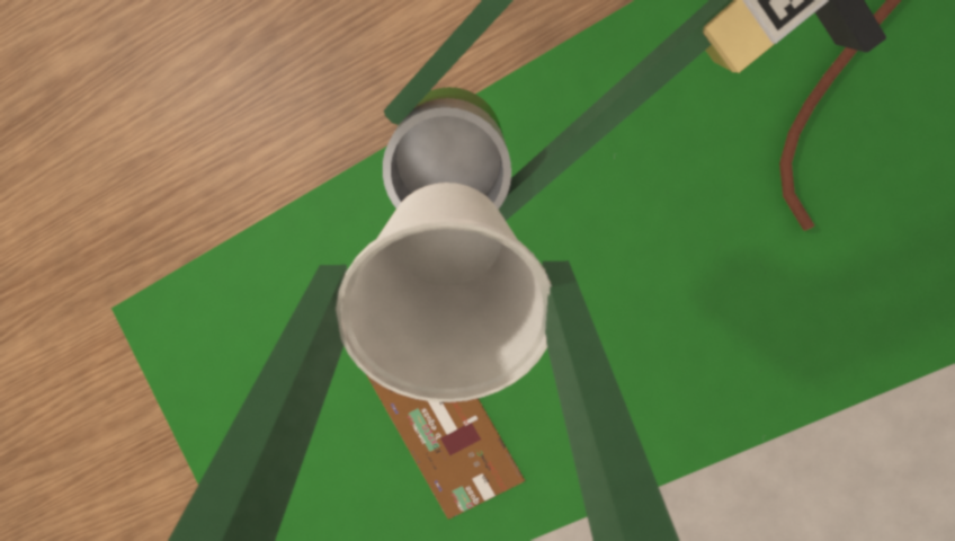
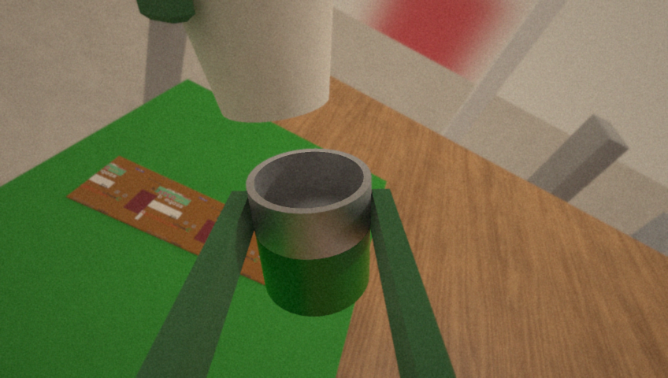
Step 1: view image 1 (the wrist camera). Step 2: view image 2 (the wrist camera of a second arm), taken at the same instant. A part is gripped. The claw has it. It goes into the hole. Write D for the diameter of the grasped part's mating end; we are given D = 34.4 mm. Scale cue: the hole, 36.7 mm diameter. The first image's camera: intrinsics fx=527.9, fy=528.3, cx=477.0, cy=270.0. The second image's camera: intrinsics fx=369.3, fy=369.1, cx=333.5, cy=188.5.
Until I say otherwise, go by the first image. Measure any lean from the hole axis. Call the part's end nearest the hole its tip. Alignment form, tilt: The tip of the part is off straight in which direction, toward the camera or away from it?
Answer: The tip is off straight by 3° toward the camera.
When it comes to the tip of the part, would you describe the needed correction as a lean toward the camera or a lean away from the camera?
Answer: Away
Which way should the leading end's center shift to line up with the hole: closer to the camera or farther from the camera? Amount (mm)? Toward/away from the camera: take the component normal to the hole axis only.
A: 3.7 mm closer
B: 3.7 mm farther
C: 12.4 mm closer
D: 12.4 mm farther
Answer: C
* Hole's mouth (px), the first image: [447, 173]
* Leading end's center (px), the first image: [447, 237]
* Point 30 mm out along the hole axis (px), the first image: [443, 205]
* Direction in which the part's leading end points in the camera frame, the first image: [-0.05, -0.50, 0.86]
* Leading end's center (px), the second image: [275, 102]
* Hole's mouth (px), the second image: [309, 176]
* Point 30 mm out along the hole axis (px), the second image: [301, 88]
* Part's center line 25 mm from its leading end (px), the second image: [260, 17]
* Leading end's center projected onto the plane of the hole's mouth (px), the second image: [283, 165]
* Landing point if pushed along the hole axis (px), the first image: [449, 210]
